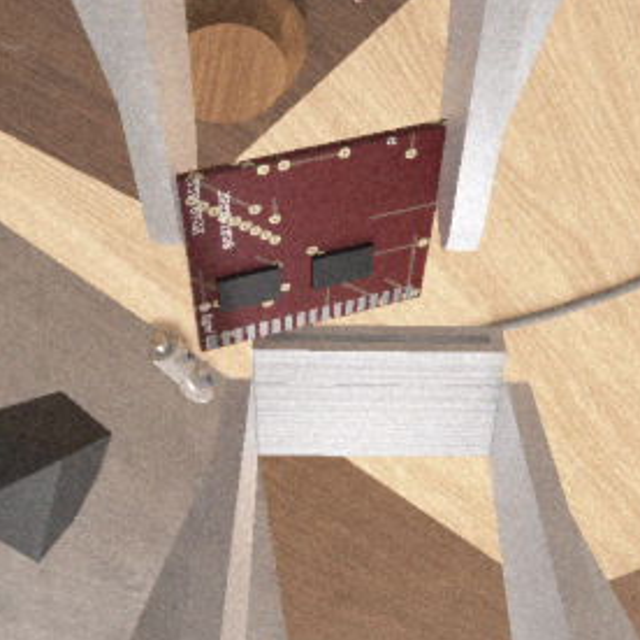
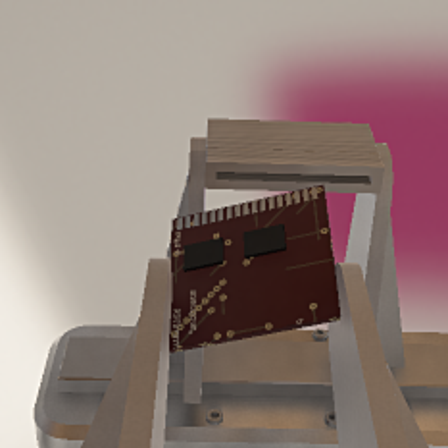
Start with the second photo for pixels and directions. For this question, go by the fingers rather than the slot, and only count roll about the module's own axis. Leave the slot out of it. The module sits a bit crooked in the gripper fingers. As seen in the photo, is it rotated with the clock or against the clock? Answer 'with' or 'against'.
against
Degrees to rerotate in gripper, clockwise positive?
+19°
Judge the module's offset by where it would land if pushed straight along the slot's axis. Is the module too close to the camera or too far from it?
Too far
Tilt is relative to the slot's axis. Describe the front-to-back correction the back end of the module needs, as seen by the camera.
Leaning toward the camera
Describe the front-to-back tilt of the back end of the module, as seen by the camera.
Leaning away from the camera
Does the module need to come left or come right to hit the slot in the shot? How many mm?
Right, 11.5 mm
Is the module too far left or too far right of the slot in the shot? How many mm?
Left, 11.5 mm
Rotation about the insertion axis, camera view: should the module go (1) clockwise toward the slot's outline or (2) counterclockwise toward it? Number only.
1
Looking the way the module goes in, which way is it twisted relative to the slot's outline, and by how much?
Counterclockwise, 20°
